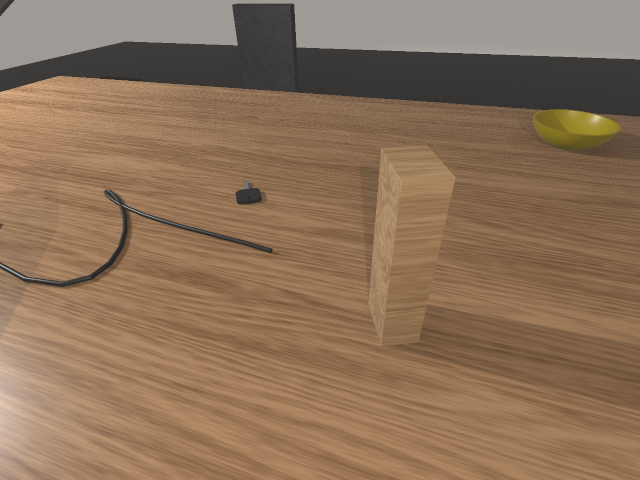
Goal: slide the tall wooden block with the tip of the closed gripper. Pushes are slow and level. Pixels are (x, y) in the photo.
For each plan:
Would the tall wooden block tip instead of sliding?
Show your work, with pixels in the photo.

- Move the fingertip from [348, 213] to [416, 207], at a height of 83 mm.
Center of mass: [401, 255]
The push is 83 mm up, and the edge of the base is 11 mm past the center of mass.
Tipping takes table friction over about 0.1, and most tables have more.
Answer: Yes.
